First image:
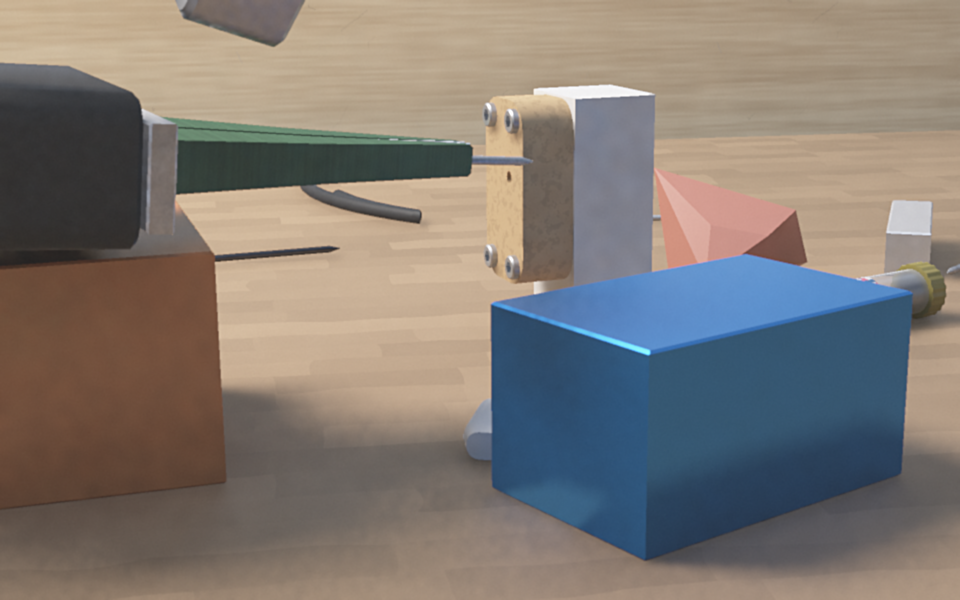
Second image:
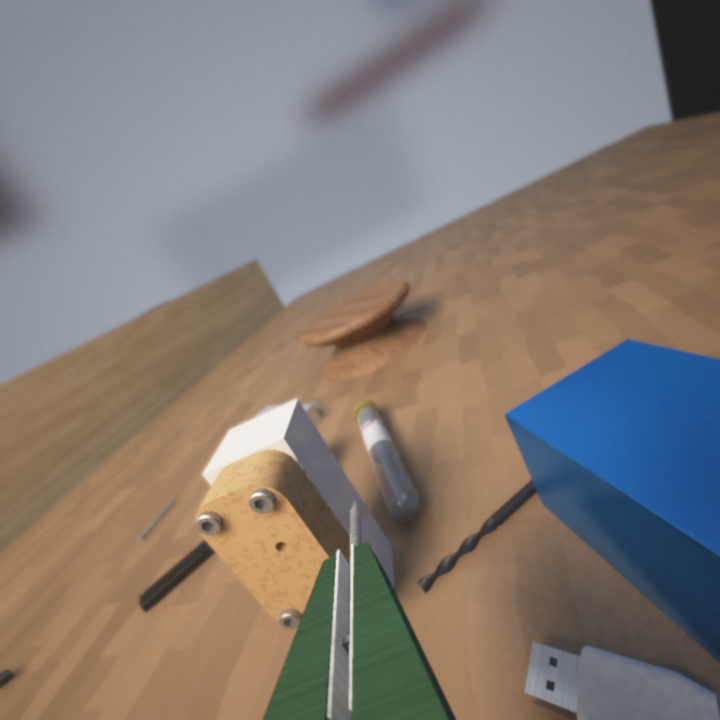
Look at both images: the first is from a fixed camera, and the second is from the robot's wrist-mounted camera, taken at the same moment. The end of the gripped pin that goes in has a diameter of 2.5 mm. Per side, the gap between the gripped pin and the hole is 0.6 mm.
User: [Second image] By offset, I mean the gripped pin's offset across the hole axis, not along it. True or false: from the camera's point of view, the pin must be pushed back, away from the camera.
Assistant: True
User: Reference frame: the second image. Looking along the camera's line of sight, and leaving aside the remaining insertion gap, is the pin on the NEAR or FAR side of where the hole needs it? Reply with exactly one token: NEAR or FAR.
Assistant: NEAR
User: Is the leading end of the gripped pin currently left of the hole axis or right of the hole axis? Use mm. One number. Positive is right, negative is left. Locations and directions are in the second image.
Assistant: 17.2
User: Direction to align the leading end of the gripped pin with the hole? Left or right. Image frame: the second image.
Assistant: left
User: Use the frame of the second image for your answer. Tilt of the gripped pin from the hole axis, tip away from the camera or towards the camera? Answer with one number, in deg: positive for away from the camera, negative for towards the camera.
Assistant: 7
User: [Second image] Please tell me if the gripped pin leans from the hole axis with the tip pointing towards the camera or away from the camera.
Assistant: away
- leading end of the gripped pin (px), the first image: (532, 161)
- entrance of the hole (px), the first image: (509, 177)
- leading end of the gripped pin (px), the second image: (355, 501)
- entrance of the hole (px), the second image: (281, 547)
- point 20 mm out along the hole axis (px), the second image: (263, 619)
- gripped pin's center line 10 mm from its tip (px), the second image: (355, 529)
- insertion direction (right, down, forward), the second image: [0.01, -0.37, 0.93]
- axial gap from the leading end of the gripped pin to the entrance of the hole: 4.5 mm
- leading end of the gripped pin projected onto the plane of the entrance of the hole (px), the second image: (356, 488)
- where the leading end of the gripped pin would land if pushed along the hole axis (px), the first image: (548, 160)
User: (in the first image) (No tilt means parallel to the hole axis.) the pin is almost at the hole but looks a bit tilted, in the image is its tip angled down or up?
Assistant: its tip is angled down.
